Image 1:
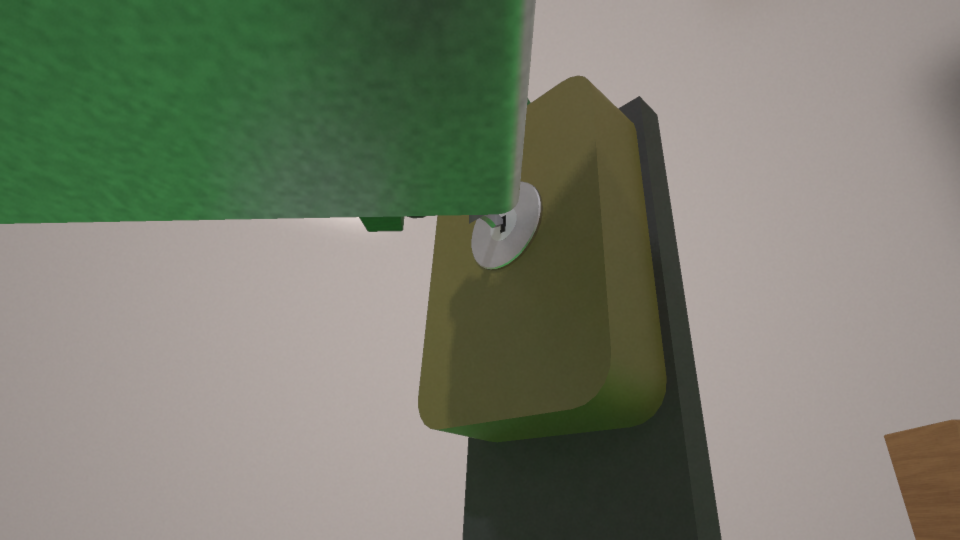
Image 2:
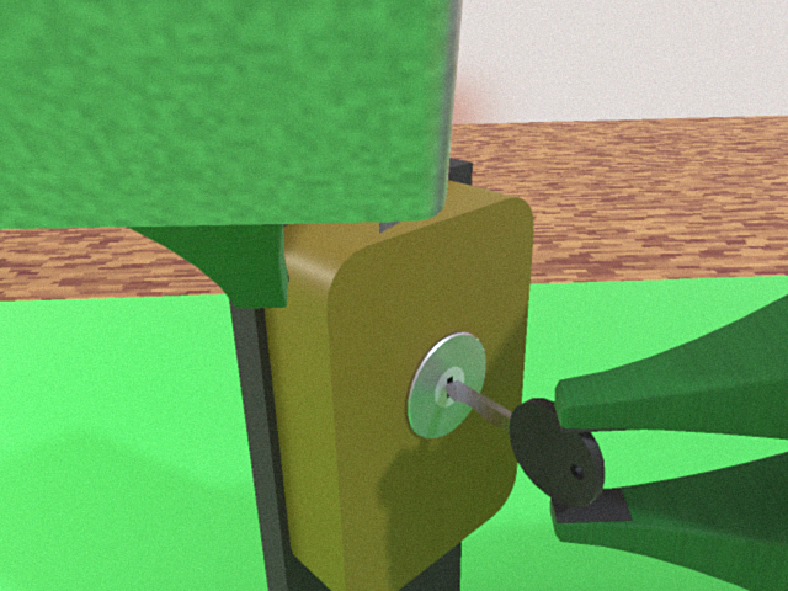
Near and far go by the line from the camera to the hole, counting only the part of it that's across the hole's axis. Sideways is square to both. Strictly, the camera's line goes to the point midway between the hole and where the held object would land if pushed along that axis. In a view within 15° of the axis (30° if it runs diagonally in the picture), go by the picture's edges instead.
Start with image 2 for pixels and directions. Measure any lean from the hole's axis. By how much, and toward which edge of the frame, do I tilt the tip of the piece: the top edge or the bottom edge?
3° toward the bottom edge

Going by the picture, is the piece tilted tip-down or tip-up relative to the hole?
tip-up

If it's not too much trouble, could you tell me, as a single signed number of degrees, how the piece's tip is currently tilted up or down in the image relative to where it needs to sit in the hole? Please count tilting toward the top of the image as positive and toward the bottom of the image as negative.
+3°

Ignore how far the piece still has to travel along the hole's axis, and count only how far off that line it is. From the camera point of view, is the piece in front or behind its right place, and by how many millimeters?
In front, 1.2 mm

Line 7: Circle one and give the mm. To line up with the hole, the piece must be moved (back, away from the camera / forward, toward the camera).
Back, away from the camera, 1.2 mm

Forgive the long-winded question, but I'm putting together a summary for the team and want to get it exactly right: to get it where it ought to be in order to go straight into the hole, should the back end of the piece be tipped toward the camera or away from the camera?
Away

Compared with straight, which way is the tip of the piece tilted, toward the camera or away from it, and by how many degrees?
Away from the camera, 4°

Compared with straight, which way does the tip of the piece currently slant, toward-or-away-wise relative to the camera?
Away from the camera
